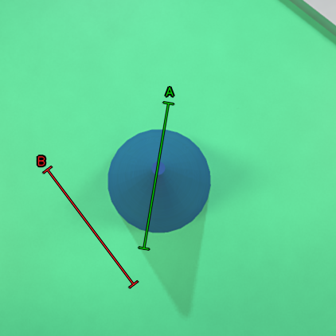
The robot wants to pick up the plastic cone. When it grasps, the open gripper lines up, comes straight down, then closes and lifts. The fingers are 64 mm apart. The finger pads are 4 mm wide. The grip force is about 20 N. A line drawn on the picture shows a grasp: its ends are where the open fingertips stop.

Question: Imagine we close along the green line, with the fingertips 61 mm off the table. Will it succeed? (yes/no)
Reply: yes
